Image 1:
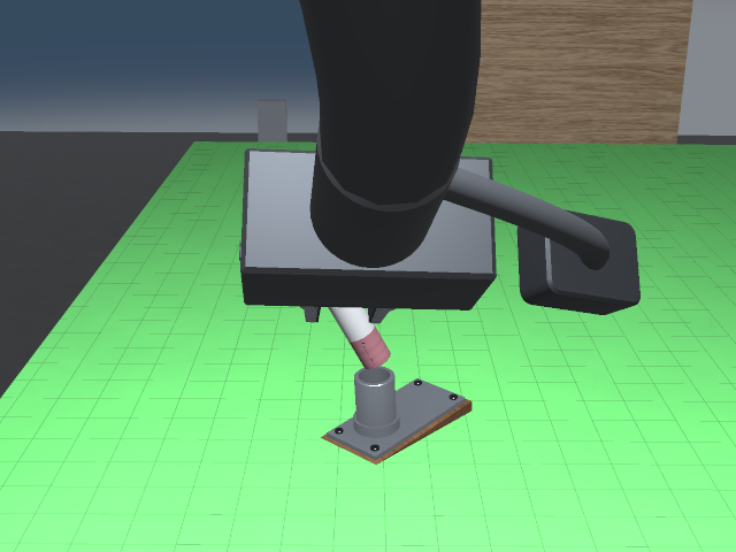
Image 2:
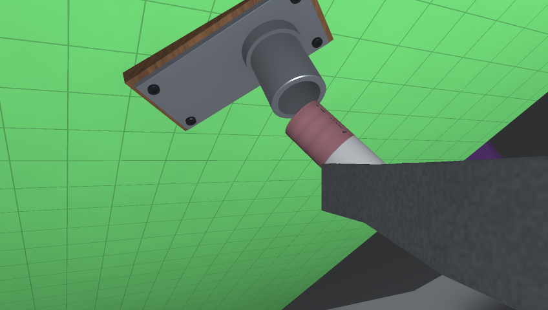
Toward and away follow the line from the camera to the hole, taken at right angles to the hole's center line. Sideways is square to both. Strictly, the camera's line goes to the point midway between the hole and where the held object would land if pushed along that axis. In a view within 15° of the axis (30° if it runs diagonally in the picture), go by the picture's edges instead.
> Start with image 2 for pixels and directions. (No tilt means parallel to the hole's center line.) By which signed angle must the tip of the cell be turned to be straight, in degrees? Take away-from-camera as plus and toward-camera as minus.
+18°

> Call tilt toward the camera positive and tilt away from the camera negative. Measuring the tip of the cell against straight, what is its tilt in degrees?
+18°

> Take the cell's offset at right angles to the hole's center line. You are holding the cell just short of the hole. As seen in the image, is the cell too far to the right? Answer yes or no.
No

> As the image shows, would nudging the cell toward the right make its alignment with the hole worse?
No

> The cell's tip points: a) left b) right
a

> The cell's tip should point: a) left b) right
b
